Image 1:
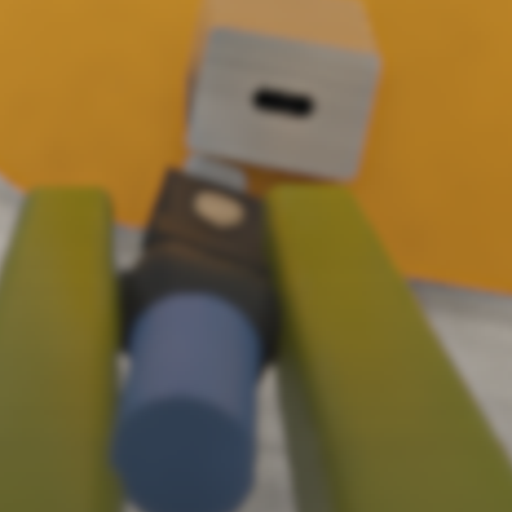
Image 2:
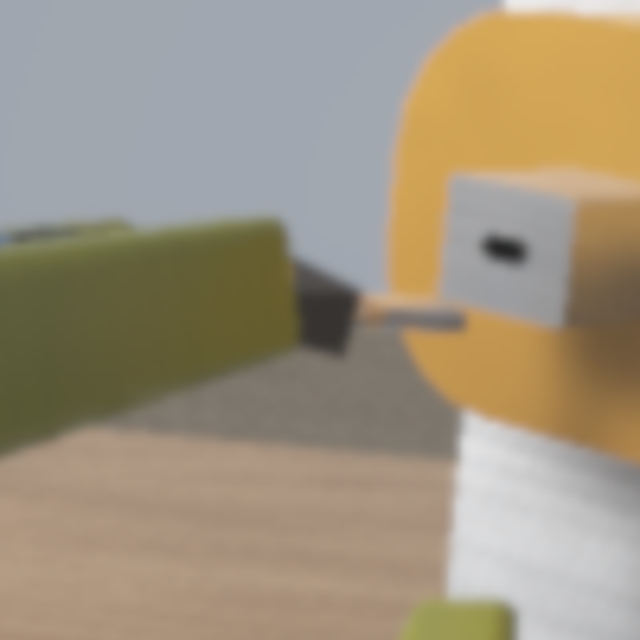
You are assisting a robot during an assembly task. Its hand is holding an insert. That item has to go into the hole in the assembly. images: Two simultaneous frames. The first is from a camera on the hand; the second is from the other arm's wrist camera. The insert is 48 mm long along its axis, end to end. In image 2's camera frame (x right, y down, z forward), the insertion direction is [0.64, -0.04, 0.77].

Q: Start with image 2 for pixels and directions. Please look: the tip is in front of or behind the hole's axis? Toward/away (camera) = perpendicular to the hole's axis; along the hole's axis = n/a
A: behind
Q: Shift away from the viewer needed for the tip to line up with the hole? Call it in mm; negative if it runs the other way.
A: -4.5
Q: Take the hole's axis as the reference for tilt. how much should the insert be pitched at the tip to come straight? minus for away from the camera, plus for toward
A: -2°
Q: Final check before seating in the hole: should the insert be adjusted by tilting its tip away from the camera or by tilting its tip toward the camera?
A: It should be adjusted by tilting its tip 2° away from the camera.
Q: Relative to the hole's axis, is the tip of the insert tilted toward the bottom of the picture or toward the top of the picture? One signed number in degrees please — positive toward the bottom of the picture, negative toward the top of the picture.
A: 7
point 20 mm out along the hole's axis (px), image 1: (302, 224)
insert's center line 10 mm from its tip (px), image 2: (332, 307)
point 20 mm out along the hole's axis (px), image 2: (276, 265)
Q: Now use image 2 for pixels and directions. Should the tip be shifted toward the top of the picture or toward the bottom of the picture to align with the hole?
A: up
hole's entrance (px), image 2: (505, 250)
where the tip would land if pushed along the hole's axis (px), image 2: (459, 315)
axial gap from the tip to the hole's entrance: 1.0 mm
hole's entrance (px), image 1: (283, 103)
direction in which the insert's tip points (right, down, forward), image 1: [0.09, -0.11, 0.99]
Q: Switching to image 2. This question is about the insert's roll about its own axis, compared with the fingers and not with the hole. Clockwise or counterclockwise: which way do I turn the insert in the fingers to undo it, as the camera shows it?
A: counterclockwise
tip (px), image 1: (214, 171)
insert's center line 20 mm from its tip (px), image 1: (204, 263)
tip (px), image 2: (448, 316)
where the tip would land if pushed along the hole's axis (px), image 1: (214, 166)
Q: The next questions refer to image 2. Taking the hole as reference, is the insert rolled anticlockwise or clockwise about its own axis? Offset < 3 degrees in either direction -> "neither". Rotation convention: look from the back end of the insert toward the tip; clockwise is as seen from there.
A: clockwise
